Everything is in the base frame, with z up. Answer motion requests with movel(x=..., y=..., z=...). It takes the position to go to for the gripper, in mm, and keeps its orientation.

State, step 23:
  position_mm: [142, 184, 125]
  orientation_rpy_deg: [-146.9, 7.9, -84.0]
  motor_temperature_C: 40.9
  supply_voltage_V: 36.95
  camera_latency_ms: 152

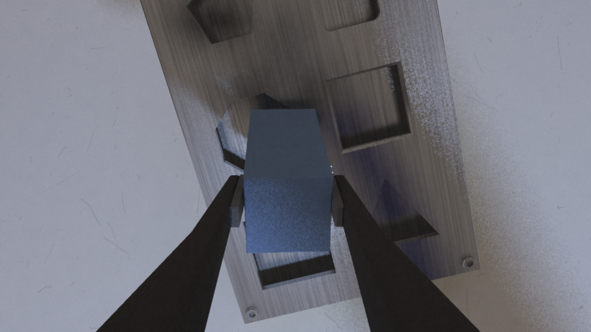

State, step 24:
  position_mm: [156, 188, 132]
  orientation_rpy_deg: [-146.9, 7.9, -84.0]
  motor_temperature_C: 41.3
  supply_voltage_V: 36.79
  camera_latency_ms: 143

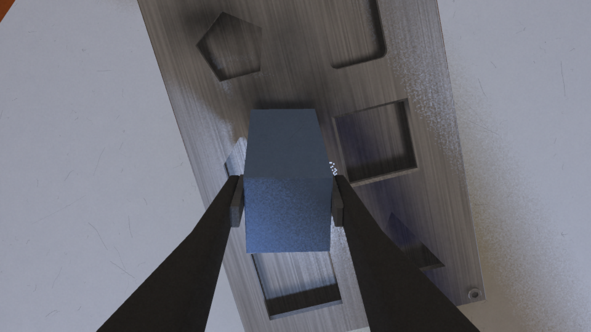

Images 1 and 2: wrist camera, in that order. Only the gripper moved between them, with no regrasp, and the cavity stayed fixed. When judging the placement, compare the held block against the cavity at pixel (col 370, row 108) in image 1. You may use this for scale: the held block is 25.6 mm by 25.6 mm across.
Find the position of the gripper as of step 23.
[142, 184, 125]
